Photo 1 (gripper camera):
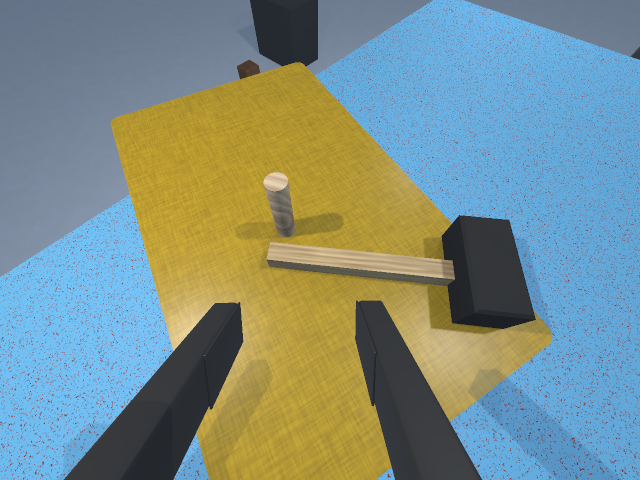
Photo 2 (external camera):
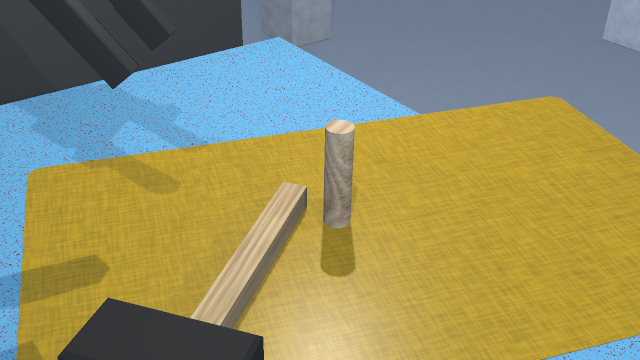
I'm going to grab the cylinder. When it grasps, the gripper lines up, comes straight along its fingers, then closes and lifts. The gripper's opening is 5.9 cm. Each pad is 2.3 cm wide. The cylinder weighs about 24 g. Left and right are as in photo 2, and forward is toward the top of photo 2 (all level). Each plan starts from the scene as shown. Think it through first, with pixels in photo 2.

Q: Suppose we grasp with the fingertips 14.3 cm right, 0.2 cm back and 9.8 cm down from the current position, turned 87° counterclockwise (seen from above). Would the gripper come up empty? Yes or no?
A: Open fingertips: (300, 168) and (371, 178)
Their height above the table: 5.0 cm
Way in: clear.
The fingers overlap it by 2.3 cm from their tips.
Width at the pads: 2.3 cm
Once gripped, the pads press on it head-on.
Weight: about 24 g
Center of mass: (338, 175)
The pads can hold that.
Answer: No

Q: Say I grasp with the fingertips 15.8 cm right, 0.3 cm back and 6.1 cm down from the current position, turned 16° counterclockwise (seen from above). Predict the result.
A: Open fingertips: (351, 118) and (361, 154)
Their height above the table: 8.7 cm
Way in: clear.
The fingers overlap it by 1.5 cm from their tips.
Width at the pads: 2.3 cm
Once gripped, the pads press on it head-on.
Weight: about 24 g
Center of mass: (338, 175)
The pads can hold that.
Answer: It's held firmly, and lifts cleanly.
